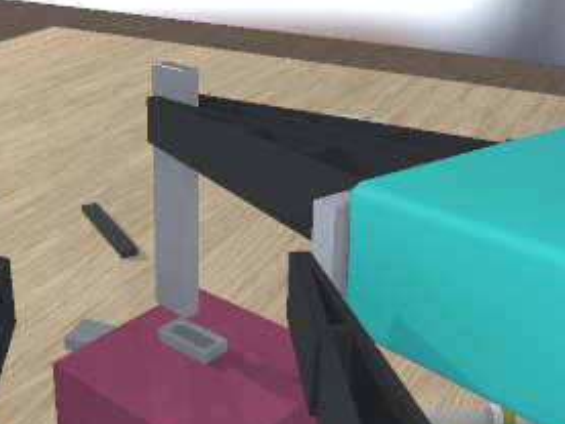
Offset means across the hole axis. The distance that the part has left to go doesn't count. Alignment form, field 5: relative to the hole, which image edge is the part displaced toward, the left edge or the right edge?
Left edge

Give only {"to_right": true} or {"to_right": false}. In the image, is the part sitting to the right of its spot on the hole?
{"to_right": false}

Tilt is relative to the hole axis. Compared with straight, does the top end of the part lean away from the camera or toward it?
away

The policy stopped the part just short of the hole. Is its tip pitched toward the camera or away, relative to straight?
Its tip is pitched toward the camera.

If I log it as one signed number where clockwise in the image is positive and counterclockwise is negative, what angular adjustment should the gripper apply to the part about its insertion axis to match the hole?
-11°

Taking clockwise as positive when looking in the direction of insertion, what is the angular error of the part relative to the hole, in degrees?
11°

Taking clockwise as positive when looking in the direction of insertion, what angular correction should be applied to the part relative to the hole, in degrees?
-11°
